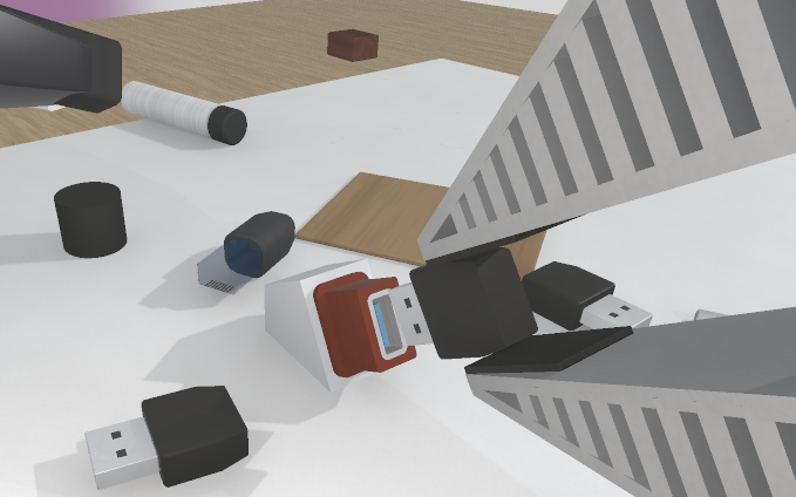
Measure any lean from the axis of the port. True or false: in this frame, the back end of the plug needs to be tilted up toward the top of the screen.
False
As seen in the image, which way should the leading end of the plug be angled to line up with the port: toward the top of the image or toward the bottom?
top
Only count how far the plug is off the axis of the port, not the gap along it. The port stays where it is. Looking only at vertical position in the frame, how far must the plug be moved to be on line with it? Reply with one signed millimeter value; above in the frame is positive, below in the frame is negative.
-1.9 mm
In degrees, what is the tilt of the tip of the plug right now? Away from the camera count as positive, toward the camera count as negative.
+5°
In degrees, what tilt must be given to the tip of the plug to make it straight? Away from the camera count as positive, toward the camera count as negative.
-5°
